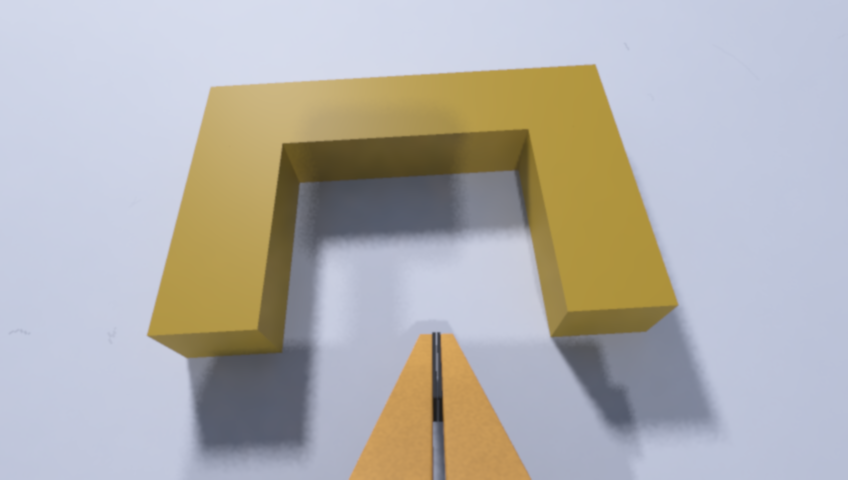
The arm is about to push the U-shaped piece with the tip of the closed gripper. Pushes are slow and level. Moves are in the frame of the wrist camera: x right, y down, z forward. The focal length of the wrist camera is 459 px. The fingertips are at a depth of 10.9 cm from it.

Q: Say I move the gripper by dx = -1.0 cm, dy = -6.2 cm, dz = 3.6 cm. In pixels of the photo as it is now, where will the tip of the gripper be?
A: (401, 120)

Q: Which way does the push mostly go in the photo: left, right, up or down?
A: up

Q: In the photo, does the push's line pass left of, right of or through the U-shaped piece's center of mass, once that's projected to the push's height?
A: Through it

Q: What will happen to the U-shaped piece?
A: It slides along with almost no turn.
